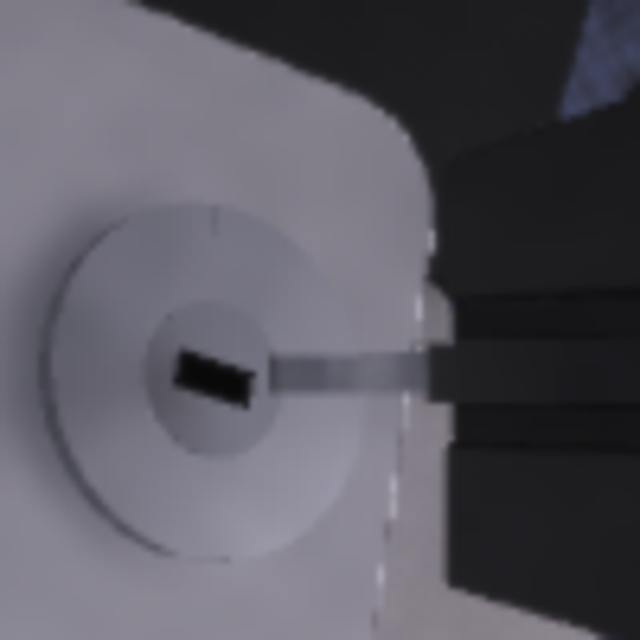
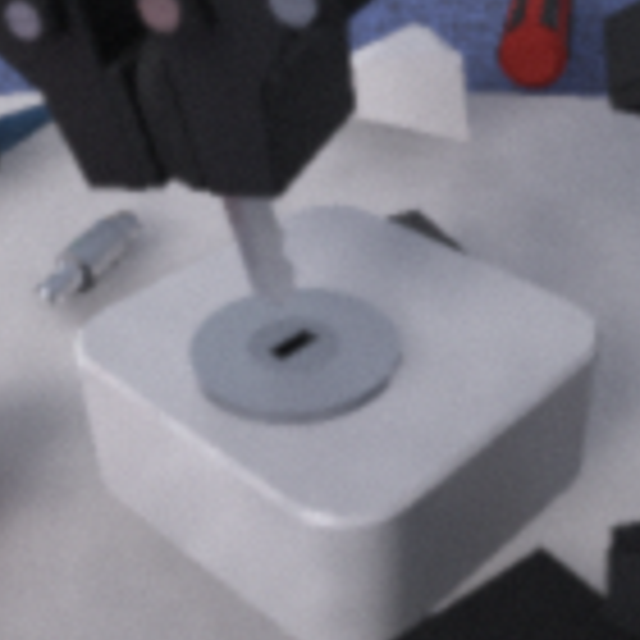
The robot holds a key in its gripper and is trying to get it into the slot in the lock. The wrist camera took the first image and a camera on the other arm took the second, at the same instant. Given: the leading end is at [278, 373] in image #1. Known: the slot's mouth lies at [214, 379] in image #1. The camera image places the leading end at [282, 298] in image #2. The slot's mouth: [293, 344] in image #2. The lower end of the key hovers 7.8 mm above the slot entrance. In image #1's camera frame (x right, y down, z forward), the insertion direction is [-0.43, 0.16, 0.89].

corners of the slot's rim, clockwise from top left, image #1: [178, 347], [255, 373], [248, 410], [172, 385]
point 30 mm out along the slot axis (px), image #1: [452, 306]
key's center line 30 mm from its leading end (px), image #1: [597, 371]
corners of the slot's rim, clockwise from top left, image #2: [266, 351], [304, 329], [320, 338], [282, 361]
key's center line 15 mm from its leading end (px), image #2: [251, 205]
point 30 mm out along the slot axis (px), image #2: [282, 145]
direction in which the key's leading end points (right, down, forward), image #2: [0.21, 0.77, 0.61]
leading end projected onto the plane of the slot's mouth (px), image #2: [285, 346]
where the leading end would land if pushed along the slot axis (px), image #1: [224, 389]

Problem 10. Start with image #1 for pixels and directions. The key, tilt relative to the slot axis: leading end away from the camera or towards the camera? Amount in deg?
towards, 6 degrees

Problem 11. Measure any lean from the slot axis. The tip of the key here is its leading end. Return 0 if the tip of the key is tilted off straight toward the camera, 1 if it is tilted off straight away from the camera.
0

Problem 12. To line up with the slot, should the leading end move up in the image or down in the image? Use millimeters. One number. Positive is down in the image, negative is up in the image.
-1.1

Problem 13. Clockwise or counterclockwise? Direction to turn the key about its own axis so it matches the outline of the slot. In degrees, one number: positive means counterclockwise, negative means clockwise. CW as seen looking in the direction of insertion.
-17

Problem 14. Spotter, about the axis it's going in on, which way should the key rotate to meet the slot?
Clockwise

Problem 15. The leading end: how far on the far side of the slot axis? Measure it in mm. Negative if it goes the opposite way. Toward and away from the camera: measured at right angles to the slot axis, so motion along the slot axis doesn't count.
0.6
